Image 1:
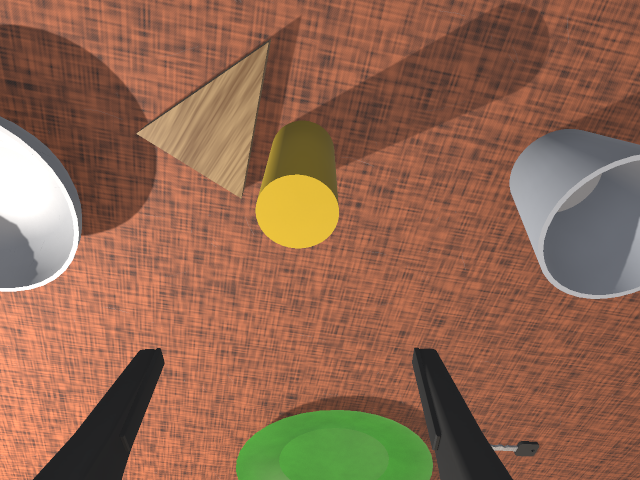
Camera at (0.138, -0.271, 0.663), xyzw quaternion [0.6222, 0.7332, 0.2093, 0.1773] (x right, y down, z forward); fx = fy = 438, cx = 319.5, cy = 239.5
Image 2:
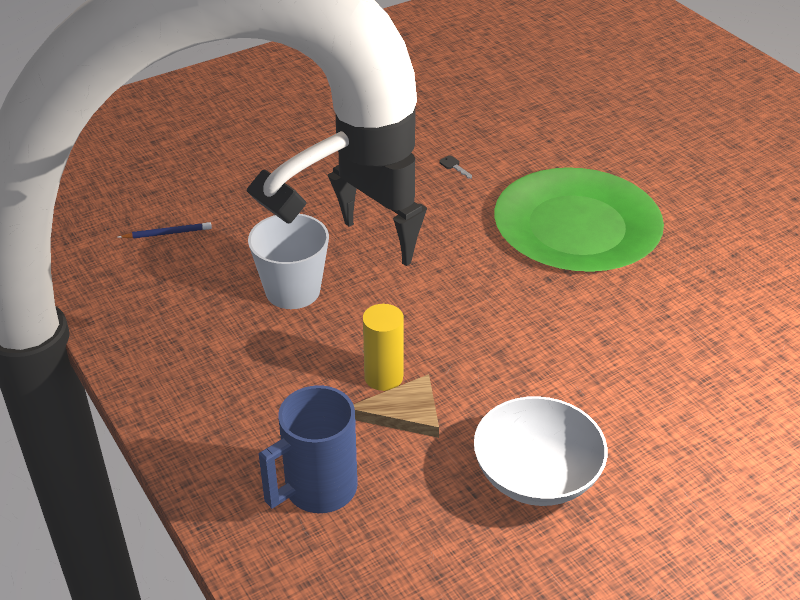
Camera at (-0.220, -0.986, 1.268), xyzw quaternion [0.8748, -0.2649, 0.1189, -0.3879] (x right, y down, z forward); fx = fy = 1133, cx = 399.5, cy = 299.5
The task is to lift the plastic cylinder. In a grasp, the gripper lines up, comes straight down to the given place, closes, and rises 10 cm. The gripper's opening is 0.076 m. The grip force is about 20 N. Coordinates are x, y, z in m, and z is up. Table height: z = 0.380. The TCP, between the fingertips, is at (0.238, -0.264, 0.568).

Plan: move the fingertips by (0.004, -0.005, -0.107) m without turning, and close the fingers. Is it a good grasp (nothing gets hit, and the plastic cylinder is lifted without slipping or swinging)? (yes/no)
yes
